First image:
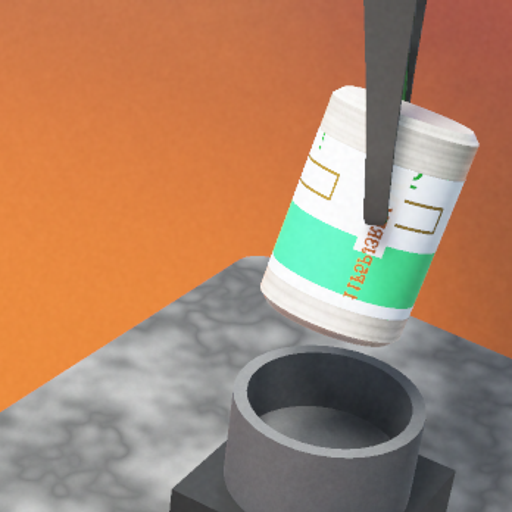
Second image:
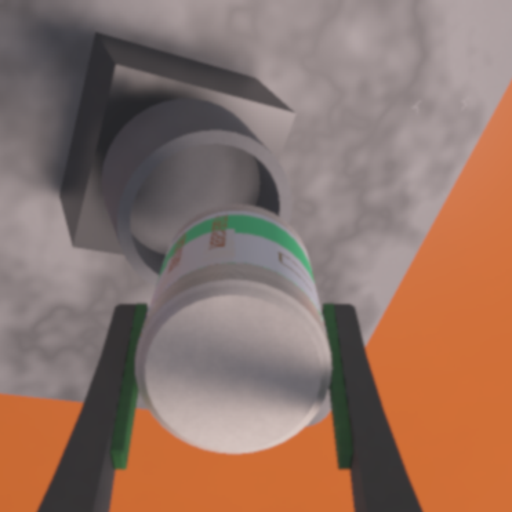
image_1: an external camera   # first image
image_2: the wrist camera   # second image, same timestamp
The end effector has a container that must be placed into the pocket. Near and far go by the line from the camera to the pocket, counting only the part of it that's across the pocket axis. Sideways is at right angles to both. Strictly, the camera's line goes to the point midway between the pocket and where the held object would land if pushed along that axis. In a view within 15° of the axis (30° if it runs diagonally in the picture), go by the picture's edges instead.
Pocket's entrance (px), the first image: x=329, y=398
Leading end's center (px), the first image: x=327, y=318
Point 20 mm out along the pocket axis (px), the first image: x=340, y=328
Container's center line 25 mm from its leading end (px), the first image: x=366, y=218
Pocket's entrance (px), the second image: x=207, y=218
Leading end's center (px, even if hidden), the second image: x=237, y=273
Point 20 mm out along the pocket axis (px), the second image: x=230, y=255
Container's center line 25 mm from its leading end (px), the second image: x=235, y=315
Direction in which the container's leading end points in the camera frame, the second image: [0.00, -0.42, 0.91]
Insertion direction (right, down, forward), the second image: [-0.31, -0.55, 0.77]
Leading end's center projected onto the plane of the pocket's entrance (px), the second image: x=211, y=230
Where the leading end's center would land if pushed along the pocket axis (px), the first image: x=314, y=397

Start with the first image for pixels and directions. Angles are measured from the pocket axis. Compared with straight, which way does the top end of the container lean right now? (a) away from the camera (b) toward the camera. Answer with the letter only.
a

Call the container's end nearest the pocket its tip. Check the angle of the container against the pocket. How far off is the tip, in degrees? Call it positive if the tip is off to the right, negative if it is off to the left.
-12°

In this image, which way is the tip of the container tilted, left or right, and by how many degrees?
Left, 12 degrees
